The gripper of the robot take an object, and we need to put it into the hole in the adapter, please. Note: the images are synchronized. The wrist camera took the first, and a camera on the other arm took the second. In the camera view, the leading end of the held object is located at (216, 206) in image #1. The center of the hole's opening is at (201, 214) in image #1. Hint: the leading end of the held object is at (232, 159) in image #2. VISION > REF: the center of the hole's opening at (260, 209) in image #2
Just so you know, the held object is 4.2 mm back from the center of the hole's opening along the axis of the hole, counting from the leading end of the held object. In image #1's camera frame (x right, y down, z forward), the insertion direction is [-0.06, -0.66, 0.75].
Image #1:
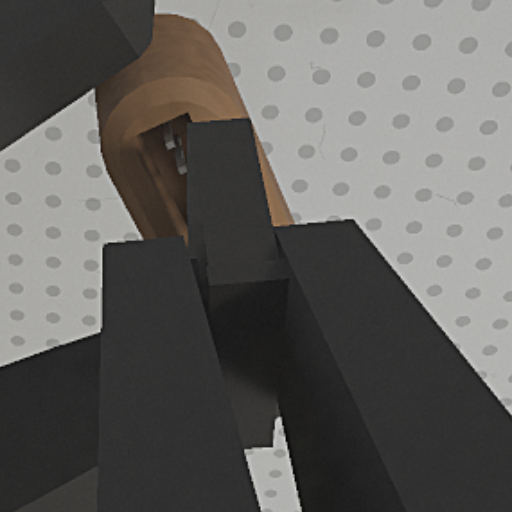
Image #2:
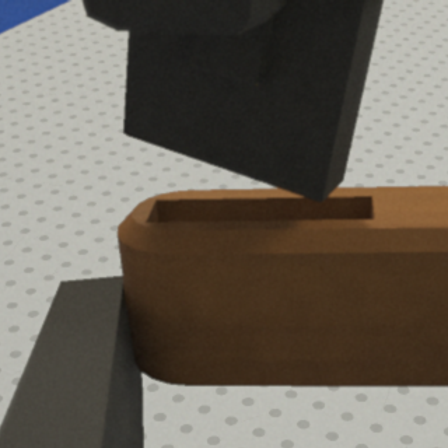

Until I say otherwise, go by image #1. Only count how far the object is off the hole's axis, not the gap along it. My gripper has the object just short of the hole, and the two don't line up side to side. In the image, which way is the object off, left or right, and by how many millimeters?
Right, 1 mm
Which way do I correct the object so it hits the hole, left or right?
left
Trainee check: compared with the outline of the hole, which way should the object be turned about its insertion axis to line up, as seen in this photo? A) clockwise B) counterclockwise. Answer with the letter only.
B
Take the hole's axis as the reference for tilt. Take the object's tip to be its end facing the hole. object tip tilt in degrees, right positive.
3
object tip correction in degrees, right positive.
-3
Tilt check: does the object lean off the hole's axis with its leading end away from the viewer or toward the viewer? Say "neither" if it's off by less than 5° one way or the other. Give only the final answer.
toward
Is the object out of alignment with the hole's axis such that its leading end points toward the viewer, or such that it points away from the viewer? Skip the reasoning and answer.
toward
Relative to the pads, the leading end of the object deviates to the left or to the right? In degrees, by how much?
right, 1°
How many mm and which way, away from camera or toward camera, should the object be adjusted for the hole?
3 mm away from the camera.
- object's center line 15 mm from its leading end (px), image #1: (236, 329)
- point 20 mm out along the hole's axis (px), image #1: (229, 339)
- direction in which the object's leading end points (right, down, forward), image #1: [-0.06, -0.80, 0.60]
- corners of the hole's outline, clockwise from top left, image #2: (155, 199), (372, 196), (374, 219), (145, 222)
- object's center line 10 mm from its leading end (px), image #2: (246, 54)
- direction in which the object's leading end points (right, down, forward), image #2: [-0.14, 0.77, 0.63]
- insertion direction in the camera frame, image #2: [0.05, 0.84, 0.55]
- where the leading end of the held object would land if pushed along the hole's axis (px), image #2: (234, 201)
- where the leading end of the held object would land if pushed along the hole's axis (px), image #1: (210, 183)
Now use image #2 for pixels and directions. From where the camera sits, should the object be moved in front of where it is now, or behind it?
in front
